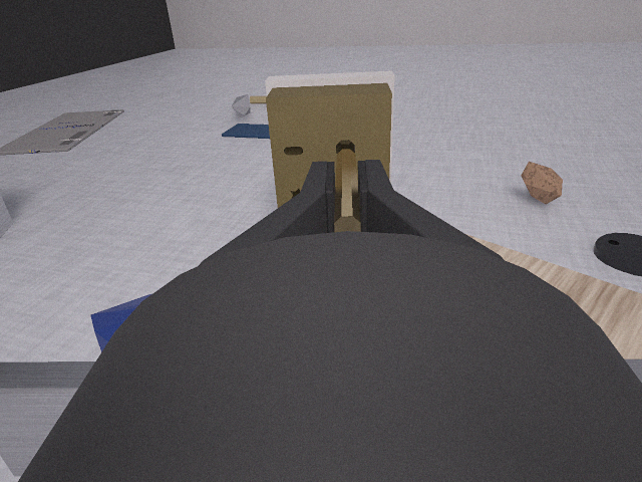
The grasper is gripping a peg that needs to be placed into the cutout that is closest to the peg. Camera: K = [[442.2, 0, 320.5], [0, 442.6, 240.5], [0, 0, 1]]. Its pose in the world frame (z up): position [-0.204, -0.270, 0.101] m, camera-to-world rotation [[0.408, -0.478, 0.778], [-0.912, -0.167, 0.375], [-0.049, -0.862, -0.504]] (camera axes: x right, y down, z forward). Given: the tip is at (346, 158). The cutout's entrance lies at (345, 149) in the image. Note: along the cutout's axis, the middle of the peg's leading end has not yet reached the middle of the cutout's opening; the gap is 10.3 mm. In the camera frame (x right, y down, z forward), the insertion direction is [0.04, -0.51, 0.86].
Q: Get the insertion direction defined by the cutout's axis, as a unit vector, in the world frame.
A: [0.93, 0.37, 0.00]
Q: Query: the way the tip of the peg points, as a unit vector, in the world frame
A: [0.93, 0.37, 0.00]
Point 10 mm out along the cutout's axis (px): (345, 157)
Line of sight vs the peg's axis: 20°
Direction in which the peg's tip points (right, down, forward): [0.04, -0.50, 0.86]
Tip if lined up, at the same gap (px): (345, 158)
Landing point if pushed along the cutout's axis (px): (345, 149)
